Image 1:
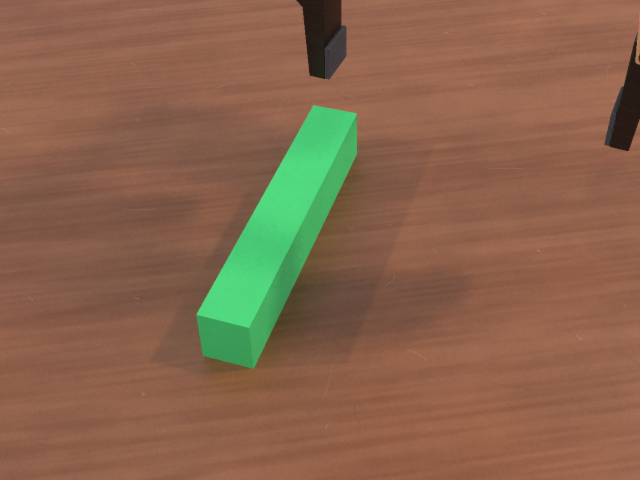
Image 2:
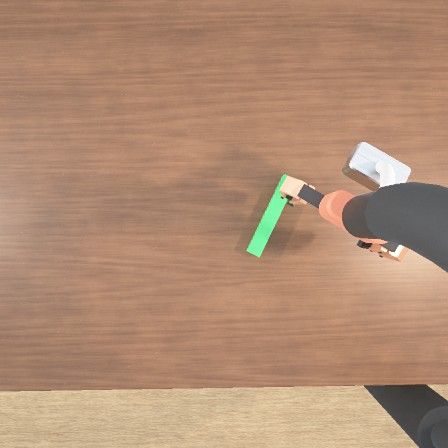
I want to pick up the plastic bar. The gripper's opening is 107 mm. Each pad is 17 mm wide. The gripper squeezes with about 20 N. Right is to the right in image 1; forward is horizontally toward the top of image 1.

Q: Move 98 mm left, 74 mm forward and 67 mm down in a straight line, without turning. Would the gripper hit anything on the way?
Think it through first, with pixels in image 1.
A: Path of the gripper's tip: (467, 98) to (235, 123)
Height above the table: 78 mm to 11 mm
After 133 mm, a finger hits the plastic bar at (342, 142).
Answer: Yes
